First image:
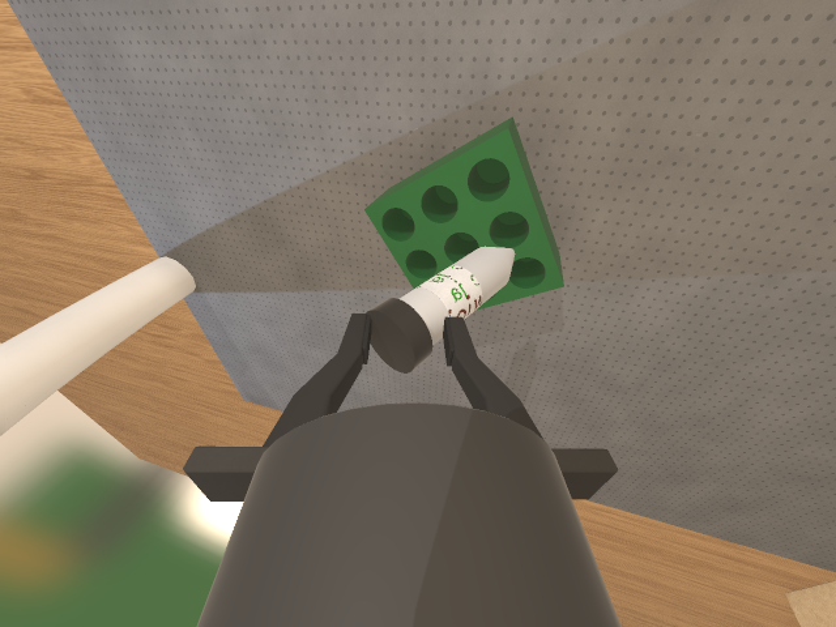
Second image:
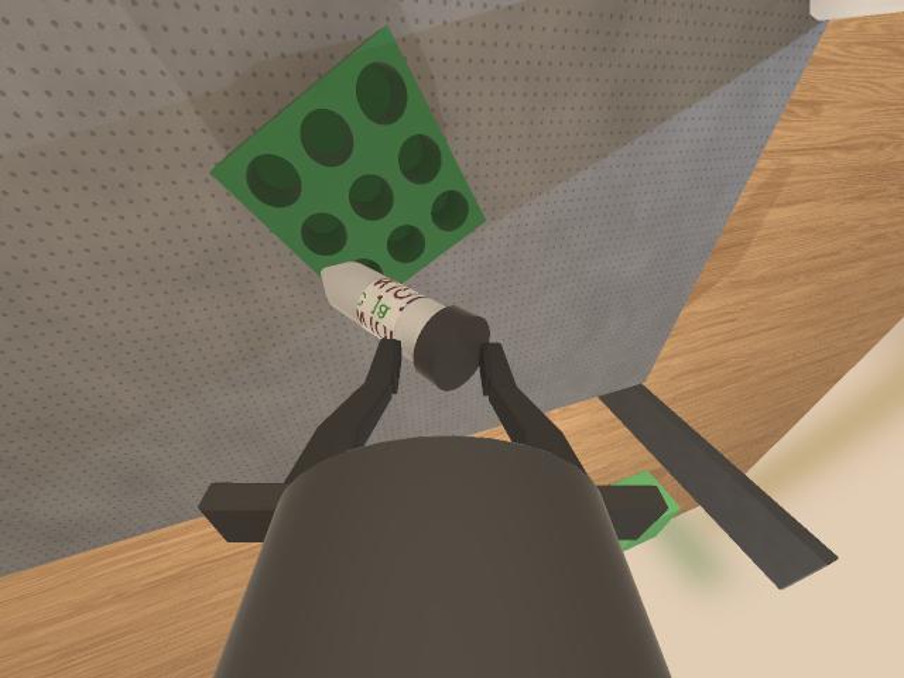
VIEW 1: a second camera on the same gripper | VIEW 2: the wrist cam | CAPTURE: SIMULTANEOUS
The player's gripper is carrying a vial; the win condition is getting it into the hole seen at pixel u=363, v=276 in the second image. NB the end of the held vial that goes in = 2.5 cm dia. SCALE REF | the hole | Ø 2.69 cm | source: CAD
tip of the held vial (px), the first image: (510, 253)
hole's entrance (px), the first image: (488, 181)
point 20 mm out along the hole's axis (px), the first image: (484, 190)
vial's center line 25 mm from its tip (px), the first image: (486, 270)
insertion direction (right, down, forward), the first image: [0.28, -0.61, 0.74]
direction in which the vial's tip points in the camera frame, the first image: [0.67, -0.48, 0.56]
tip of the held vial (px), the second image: (326, 273)
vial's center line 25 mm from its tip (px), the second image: (352, 288)
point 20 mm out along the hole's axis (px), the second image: (368, 290)
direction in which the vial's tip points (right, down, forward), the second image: [-0.72, -0.41, 0.56]
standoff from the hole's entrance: 43 mm
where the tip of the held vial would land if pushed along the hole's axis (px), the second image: (322, 243)
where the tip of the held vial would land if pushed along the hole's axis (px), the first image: (513, 224)

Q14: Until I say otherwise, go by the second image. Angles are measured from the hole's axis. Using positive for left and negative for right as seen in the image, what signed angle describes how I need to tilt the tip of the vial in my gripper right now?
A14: -26.1°

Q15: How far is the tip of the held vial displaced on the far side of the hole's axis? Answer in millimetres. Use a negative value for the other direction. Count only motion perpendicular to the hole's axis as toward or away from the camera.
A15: -27

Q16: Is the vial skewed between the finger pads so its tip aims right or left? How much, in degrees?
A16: 43.9° left

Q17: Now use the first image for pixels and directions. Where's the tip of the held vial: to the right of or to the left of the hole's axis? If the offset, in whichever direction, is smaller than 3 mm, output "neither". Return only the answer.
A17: right

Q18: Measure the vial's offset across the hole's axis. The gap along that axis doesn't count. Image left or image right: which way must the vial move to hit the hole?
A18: Image left

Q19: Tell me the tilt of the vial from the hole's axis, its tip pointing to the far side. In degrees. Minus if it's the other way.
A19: -2.7

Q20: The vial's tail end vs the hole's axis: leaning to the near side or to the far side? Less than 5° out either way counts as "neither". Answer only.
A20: neither
